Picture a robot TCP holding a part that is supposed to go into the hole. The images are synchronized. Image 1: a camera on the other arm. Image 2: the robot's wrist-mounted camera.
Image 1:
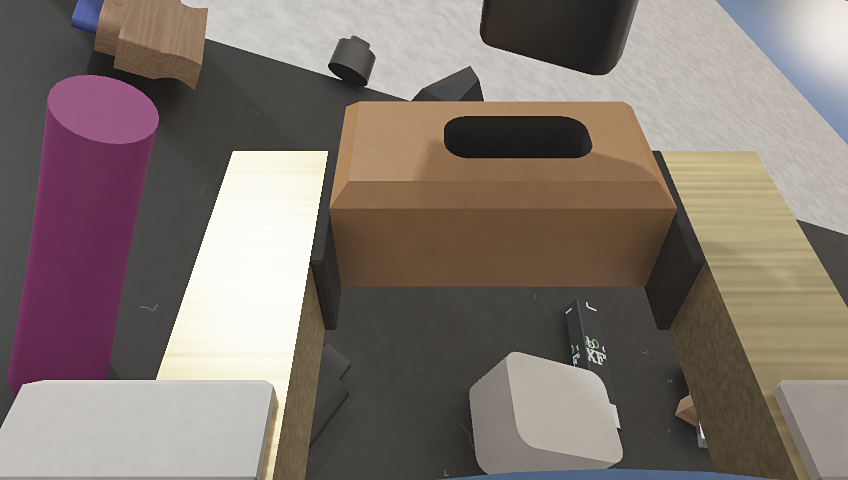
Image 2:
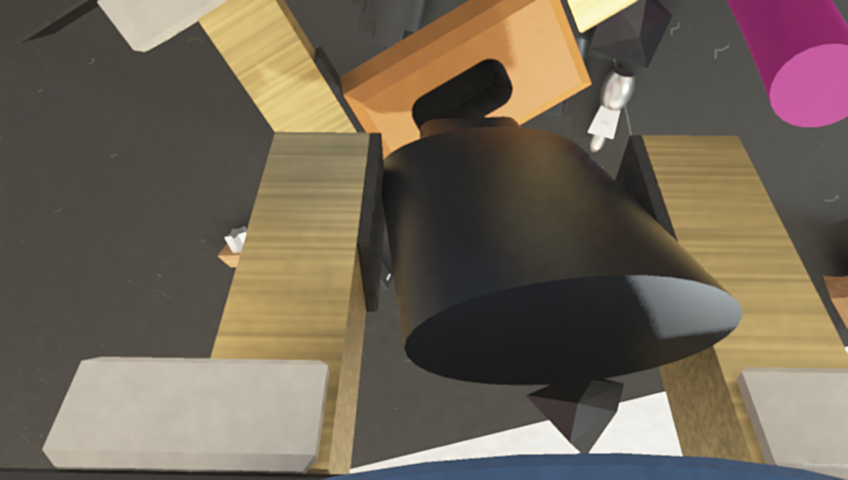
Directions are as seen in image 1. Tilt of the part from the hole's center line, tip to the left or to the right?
Left

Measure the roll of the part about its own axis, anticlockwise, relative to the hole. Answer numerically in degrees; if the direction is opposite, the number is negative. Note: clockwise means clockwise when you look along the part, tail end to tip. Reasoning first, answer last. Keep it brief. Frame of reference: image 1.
Across its tip, its midline runs from (487,31) to (613,66)
Matched to the hole, that would run from (482,45) to (613,51)
So it's rolled about 27° clockwise
Answer: -27

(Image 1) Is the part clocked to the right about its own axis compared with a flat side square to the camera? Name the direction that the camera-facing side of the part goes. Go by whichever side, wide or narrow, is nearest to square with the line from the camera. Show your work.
Across its tip, its midline runs from (487,31) to (613,66)
Square to the camera, that would run from (483,37) to (615,59)
So it's rolled about 13° to the left
Answer: No

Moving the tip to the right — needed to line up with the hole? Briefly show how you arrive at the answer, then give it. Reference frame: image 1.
Tip at (548,48), hole at (516,136)
Gap along the axis ≈ 10.8 mm
Pushed straight in, it lands at (536,127)
Its miss has a component of 17.5 px to the right
Scale that way ≈ 7.99 px/mm
Offset = 17.5 / 7.99 = 2.2 mm
Answer: No

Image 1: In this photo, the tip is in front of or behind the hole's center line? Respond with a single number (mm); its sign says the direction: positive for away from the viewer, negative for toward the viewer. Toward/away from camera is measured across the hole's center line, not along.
2.5

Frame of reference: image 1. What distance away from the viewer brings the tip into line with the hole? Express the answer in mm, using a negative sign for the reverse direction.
-2.5

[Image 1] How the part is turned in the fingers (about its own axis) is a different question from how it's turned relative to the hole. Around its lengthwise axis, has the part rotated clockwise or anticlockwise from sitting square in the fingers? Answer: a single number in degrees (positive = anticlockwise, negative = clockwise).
1
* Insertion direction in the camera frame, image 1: [0.00, 0.71, 0.71]
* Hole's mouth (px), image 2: (462,101)
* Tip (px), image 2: (468,137)
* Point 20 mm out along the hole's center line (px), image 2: (492,136)
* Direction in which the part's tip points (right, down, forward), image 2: [-0.12, -0.48, 0.87]
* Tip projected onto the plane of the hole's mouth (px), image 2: (454,118)

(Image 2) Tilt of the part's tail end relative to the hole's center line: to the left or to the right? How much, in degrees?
2° left

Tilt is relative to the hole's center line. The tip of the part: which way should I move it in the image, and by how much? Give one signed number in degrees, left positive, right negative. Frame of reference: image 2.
2°
